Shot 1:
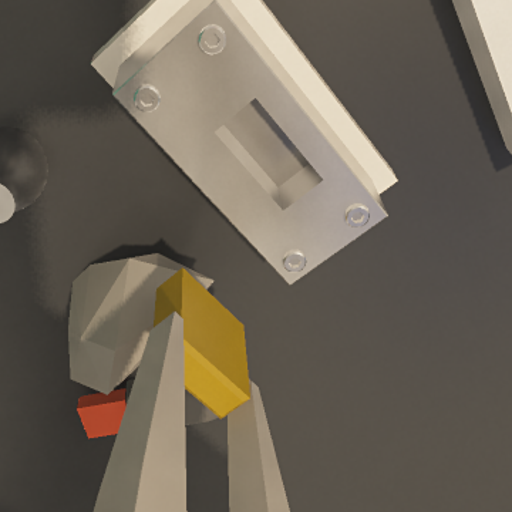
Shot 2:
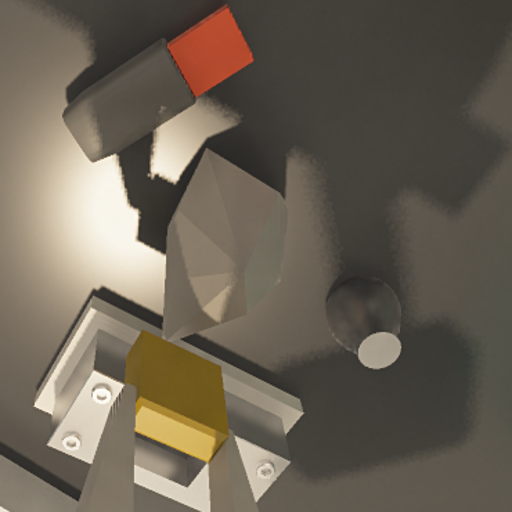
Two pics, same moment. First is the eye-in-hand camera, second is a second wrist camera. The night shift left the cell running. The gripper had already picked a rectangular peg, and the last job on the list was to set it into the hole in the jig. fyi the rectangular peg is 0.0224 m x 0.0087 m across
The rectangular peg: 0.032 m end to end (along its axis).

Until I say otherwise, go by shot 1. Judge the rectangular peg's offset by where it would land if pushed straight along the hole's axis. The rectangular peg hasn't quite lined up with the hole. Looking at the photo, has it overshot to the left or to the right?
It has overshot to the left.

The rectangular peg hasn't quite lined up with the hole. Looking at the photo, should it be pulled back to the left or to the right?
It should be pulled back to the right.

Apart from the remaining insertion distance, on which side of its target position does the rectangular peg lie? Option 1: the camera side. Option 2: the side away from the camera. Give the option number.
2

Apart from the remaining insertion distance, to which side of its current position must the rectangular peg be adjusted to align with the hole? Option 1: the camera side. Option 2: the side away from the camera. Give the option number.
1

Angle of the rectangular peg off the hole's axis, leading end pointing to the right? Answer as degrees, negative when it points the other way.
0

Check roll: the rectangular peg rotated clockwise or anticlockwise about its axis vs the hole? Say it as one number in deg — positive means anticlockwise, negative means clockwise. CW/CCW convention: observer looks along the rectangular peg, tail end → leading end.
+1
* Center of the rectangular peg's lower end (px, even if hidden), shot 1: (200, 304)
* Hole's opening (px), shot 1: (269, 156)
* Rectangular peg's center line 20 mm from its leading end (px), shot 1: (201, 351)
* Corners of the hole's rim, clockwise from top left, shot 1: (214, 132), (255, 97), (323, 180), (283, 210)
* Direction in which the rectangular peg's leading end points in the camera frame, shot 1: [0.00, -0.58, 0.81]
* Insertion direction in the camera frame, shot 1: [0.00, -0.58, 0.81]
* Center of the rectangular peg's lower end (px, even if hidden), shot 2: (173, 358)
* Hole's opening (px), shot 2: (160, 458)
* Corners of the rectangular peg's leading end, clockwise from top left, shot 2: (144, 332), (214, 365), (201, 383), (132, 351)
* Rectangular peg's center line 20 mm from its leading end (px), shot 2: (175, 403)
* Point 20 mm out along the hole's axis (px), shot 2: (160, 504)
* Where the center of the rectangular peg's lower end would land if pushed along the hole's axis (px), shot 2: (173, 343)
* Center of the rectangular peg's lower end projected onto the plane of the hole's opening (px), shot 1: (200, 288)
